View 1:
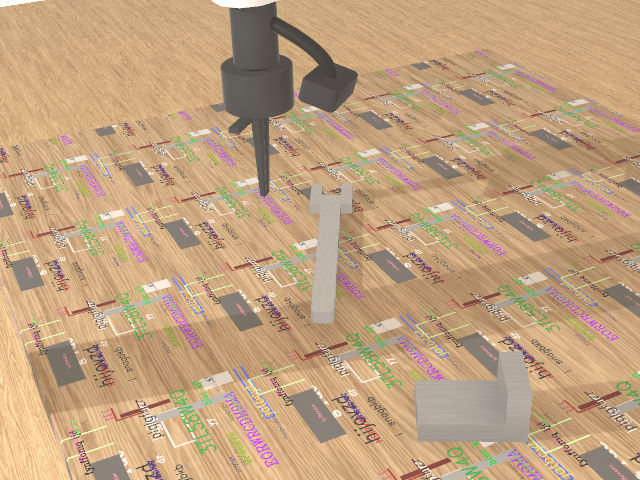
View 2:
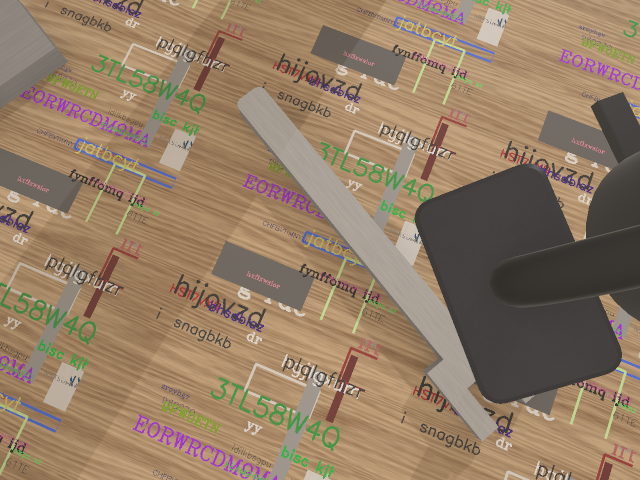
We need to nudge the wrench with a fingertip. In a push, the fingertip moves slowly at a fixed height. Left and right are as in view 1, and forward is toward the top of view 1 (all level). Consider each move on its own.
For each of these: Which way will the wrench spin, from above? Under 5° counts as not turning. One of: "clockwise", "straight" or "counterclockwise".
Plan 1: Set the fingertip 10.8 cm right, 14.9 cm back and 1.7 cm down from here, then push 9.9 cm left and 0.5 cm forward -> clockwise
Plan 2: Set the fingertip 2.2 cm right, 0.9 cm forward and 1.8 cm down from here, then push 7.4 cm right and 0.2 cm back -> clockwise
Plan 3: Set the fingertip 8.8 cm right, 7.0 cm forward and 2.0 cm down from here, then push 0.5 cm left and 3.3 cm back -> straight
